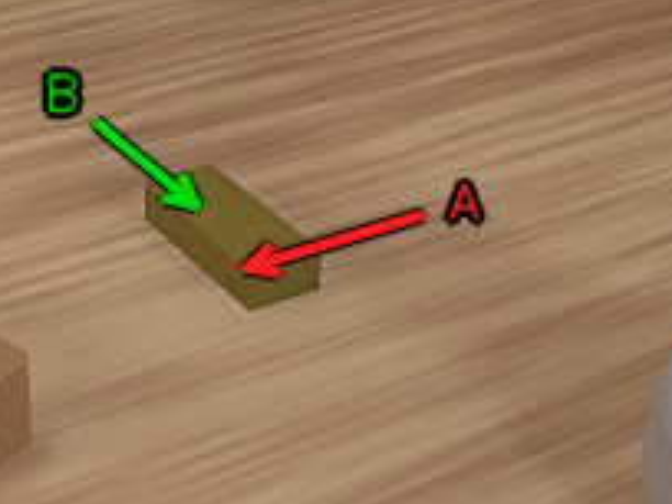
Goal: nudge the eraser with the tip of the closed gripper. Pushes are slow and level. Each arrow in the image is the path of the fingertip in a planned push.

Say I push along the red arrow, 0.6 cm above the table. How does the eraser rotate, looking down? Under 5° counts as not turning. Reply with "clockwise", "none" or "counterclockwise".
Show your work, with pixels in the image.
The push goes from [420, 215] to [247, 267].
In the image, it goes mostly left.
The center of mass is at [229, 234].
The push's line passes below the center of mass.
Pushing left, below the center of mass, turns it clockwise.
Answer: clockwise
